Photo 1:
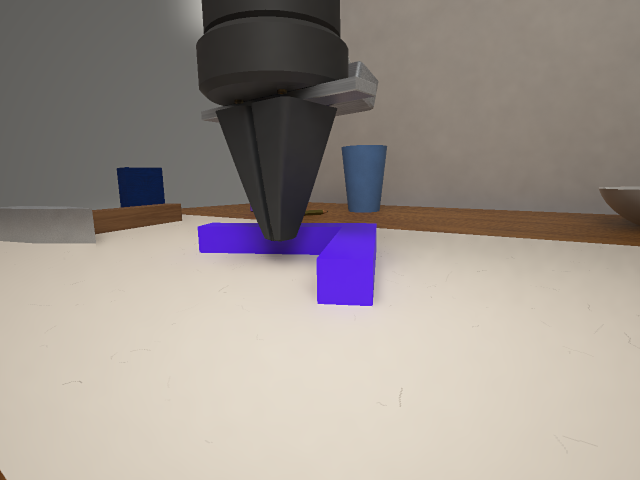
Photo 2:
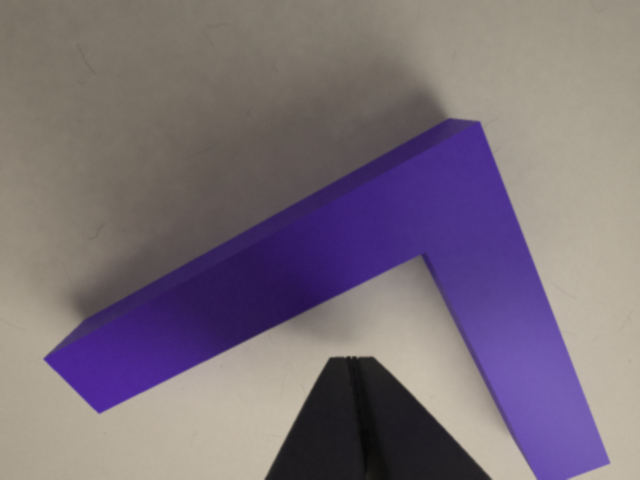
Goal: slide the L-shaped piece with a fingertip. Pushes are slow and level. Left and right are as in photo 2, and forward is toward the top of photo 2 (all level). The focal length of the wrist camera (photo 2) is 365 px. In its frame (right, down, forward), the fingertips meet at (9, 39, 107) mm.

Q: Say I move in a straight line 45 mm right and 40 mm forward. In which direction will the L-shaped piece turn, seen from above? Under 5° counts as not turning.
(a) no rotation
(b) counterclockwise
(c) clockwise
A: b
